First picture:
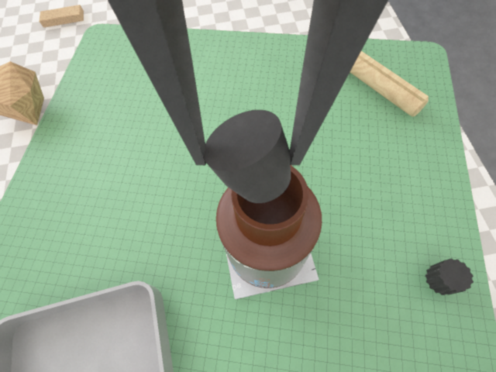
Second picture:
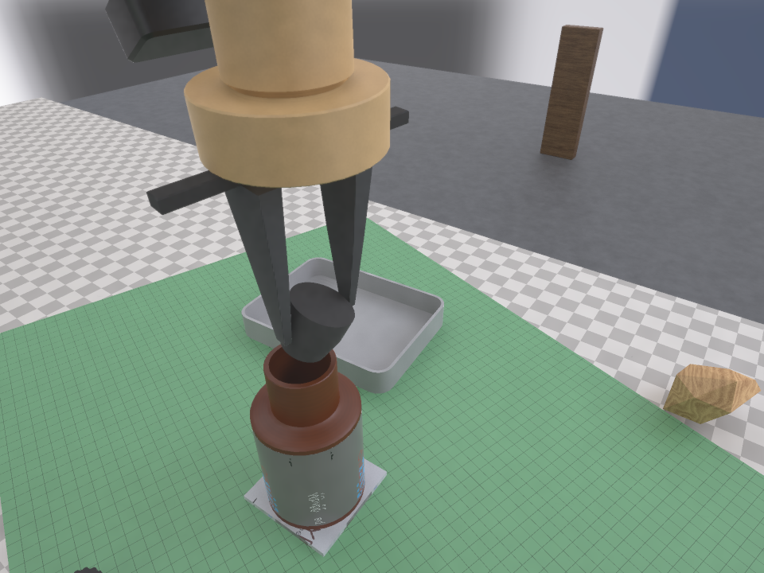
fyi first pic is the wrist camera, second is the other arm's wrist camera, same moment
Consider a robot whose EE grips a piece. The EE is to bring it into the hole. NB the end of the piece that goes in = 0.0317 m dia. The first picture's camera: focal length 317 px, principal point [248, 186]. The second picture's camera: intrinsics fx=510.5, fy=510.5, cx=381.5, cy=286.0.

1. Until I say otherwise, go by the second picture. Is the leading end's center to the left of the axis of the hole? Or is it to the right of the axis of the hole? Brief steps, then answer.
Leading end at [303, 345], hole at [300, 361]
Gap along the axis ≈ 10.4 mm
Pushed straight in, it lands at [305, 360]
Its miss has a component of 5.0 px to the right
Scale that way ≈ 1.96 px/mm
Offset = 5.0 / 1.96 = 2.6 mm
=> Right

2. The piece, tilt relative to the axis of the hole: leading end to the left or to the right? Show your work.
Leading end at [303, 345]
20 mm back along its center line: [317, 315]
If it were straight, that would be at [299, 314]
The difference has a component of 17.7 px to the right
At about 2.08 px/mm, that's 17.7 / 2.08 = 8.5 mm
Its rear end leans asin(8.5 / 20) = 25° that way, so its leading end points to the left
=> Left

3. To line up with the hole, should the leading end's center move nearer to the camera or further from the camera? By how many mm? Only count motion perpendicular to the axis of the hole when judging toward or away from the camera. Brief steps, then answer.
The second picture: leading end at [303, 345], hole at [300, 361]
The first picture: leading end at [265, 181], hole at [269, 192]
Let g be the gap along the axis, d the offset away from the second picture's camera, and s the offset to the right in the second picture
s ≈ 2.5 mm
In the second picture it looks 7.7 mm out along the axis: 0.74 g + 0.68 d = 7.7
In the first picture it looks 5.2 mm out along the axis: 0.41 g - 0.81 d + 0.41 s = 5.2
Solving: g = 10.3 mm, d = 0.1 mm
=> Nearer, 0.1 mm
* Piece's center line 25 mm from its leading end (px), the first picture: [243, 143]
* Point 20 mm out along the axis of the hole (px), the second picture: [296, 331]
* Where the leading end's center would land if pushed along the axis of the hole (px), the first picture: [265, 190]

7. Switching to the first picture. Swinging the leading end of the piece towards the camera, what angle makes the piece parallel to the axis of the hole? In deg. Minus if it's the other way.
-14
